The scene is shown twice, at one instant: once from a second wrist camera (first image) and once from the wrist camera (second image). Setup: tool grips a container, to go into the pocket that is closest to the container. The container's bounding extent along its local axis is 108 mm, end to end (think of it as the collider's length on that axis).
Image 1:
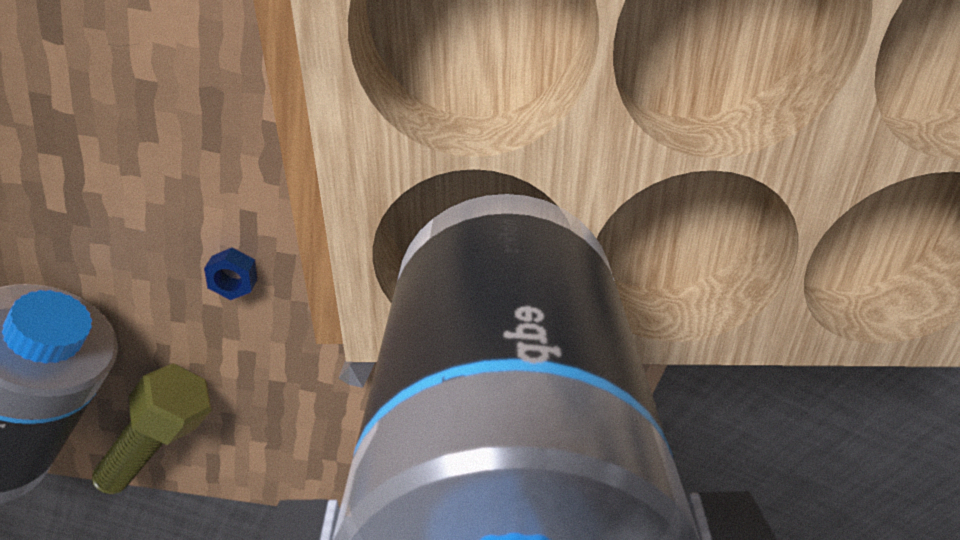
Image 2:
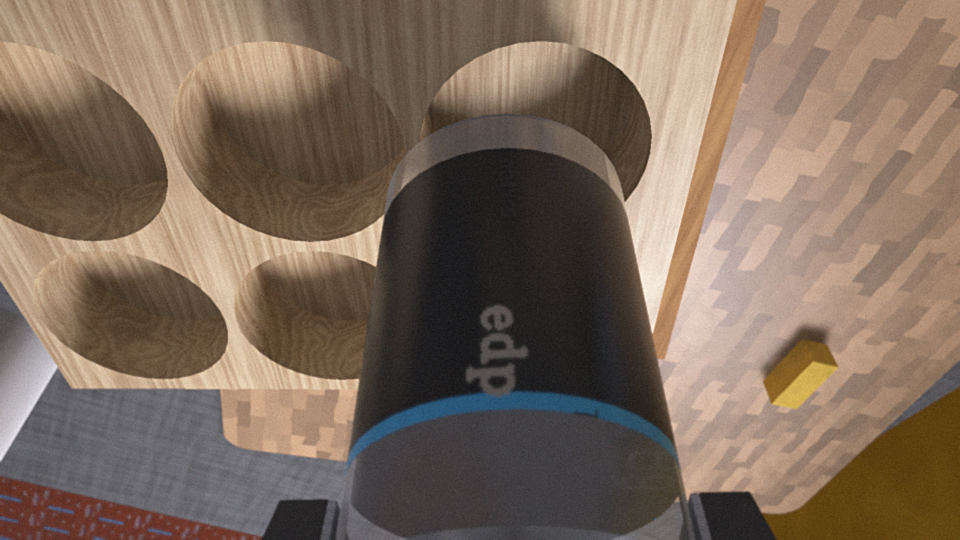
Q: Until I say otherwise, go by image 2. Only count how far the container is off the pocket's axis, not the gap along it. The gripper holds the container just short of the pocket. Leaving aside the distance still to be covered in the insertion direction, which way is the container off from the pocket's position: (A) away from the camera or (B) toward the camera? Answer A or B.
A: A

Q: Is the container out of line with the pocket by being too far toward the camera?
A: No

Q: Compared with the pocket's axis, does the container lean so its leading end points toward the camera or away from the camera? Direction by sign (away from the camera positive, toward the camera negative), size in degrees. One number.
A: -6

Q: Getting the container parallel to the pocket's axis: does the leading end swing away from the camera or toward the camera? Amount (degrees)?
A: away, 6°
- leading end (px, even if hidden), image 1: (504, 289)
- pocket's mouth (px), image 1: (474, 262)
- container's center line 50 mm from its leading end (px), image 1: (508, 406)
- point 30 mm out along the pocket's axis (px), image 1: (472, 323)
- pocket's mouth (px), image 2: (534, 153)
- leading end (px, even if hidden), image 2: (503, 207)
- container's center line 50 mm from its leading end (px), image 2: (508, 370)
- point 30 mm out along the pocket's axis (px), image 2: (541, 220)
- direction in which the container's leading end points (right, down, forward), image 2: [0.01, -0.74, 0.67]
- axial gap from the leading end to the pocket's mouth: 19.6 mm
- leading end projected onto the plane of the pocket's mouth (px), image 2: (502, 165)
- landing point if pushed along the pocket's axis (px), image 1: (503, 252)

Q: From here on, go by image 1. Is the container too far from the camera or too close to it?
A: Too close to the camera, by 3.8 mm.

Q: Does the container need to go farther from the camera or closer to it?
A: Farther from the camera, by 3.8 mm.
